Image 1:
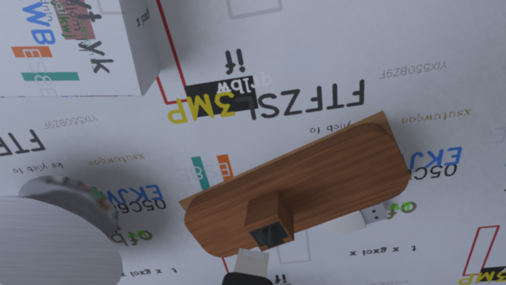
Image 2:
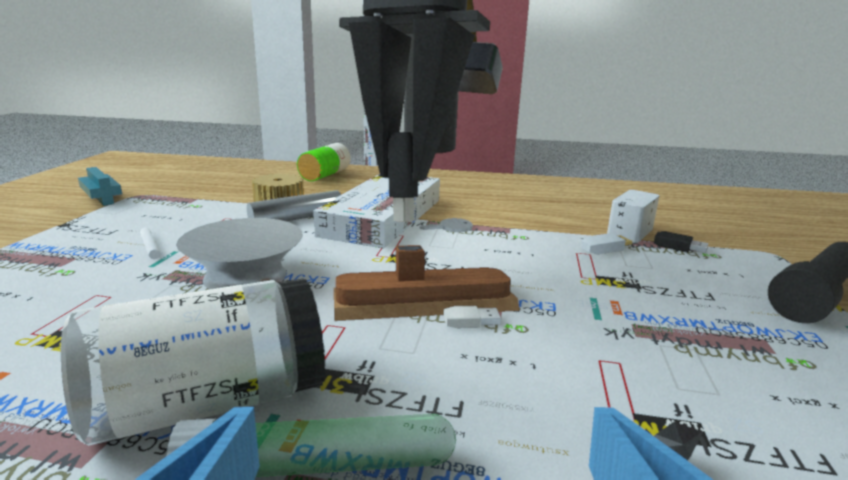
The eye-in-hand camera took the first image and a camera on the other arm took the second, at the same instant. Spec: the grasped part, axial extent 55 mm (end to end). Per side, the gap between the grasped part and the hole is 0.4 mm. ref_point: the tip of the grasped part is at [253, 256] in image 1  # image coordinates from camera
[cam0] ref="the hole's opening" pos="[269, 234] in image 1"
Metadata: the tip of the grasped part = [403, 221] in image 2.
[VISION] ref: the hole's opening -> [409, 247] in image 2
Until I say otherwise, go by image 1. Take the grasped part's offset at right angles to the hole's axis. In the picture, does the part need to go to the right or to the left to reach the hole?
It needs to go to the right.
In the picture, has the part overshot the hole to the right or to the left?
It has overshot to the left.
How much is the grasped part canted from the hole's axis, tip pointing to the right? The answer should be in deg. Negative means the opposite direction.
2
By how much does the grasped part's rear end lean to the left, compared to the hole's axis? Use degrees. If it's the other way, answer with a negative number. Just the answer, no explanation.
2
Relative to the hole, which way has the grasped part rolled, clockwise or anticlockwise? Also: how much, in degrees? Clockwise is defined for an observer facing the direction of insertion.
clockwise, 35°
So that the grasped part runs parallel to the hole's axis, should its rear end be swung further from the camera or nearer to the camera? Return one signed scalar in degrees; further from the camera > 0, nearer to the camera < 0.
4
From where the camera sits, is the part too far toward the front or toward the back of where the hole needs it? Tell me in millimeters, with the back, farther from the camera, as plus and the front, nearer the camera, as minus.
-2.9 mm
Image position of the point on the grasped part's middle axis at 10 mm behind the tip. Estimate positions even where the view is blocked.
[249, 276]
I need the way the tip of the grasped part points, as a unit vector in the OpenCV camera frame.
[0.13, -0.38, 0.92]
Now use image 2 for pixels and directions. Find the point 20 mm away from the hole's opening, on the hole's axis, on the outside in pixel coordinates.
[409, 216]
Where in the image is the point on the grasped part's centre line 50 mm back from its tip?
[403, 140]
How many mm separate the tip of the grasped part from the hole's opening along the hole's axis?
16.3 mm
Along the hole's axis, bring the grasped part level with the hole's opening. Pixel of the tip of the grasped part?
[403, 246]
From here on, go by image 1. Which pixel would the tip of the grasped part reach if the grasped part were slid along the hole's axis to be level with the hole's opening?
[257, 227]
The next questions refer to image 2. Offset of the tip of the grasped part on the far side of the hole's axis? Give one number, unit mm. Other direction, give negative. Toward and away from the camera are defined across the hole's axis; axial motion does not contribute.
4.9
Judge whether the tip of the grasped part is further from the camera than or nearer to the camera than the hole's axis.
further
